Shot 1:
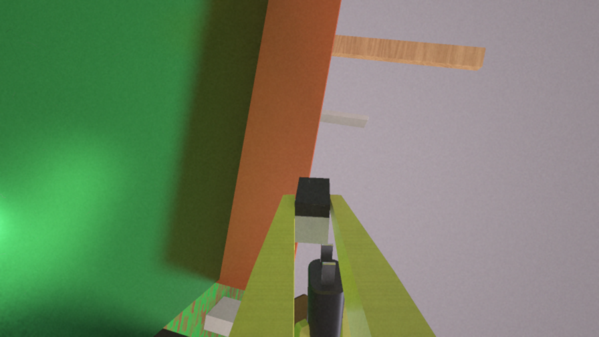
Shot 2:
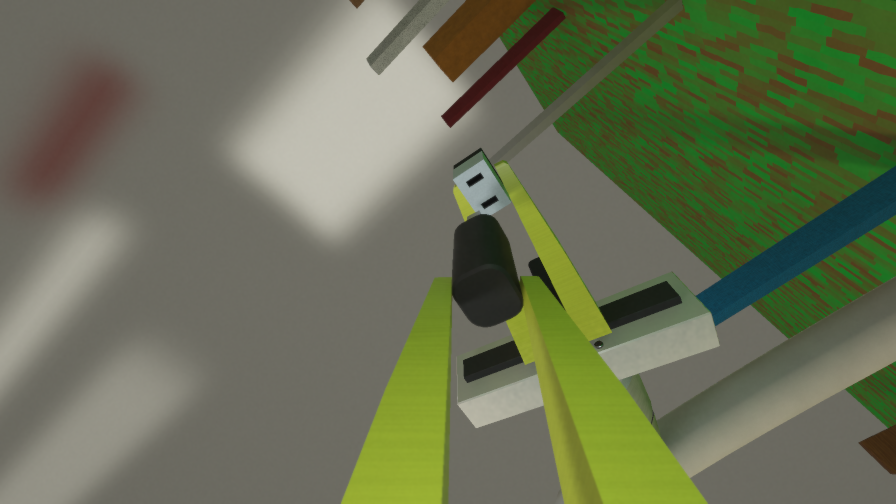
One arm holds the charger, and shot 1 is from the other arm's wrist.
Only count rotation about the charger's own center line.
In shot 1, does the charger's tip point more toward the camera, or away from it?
Toward
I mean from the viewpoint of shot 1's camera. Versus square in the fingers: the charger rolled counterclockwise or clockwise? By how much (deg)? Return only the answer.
29° clockwise
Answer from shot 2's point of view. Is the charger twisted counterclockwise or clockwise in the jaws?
Counterclockwise
